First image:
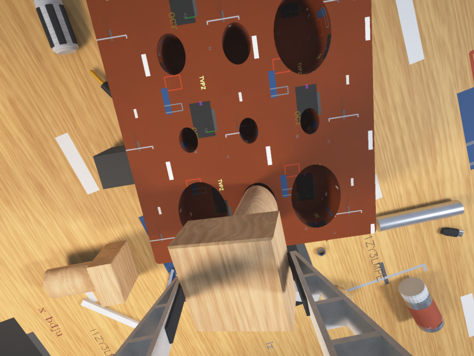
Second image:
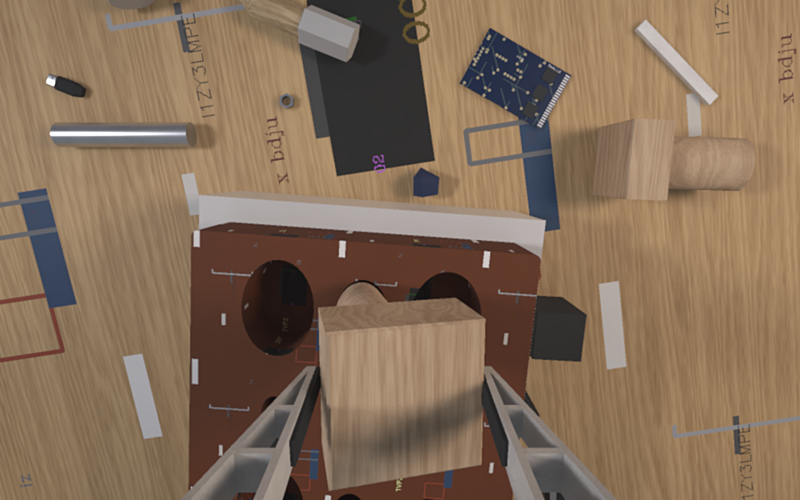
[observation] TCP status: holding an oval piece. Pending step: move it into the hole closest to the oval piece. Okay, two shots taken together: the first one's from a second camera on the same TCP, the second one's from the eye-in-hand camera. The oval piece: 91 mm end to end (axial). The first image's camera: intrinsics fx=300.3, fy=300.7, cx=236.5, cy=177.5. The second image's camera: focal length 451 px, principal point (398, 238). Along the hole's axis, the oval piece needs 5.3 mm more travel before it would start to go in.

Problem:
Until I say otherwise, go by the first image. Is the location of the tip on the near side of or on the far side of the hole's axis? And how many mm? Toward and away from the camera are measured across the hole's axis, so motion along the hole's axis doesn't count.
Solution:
0.0 mm
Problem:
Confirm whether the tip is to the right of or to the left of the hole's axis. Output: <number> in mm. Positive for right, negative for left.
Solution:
0.0
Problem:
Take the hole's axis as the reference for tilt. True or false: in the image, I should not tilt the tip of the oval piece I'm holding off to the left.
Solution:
False
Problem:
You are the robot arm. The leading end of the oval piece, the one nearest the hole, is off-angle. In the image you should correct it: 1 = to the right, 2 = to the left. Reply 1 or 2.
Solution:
2
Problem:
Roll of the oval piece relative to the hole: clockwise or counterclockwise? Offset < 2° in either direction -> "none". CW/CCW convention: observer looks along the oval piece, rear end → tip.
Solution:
Counterclockwise
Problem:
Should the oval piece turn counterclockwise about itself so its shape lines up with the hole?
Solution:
No
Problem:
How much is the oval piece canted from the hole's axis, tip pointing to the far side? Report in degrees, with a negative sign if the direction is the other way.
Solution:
0
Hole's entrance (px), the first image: (259, 205)
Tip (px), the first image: (259, 208)
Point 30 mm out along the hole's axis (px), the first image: (263, 222)
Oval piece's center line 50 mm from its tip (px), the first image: (247, 243)
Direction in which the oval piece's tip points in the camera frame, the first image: [0.22, -0.33, 0.92]
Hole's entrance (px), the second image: (361, 314)
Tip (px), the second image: (360, 317)
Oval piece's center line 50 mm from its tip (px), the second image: (381, 354)
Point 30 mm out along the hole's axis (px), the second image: (356, 334)
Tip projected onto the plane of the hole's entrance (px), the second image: (361, 314)
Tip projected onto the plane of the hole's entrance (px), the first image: (259, 205)
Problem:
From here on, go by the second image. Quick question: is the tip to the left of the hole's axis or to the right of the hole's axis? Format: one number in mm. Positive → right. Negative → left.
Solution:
0.0
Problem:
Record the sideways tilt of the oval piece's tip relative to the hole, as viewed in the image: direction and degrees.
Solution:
Left, 14°
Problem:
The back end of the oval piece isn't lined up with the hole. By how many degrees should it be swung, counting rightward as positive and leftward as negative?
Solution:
-14°
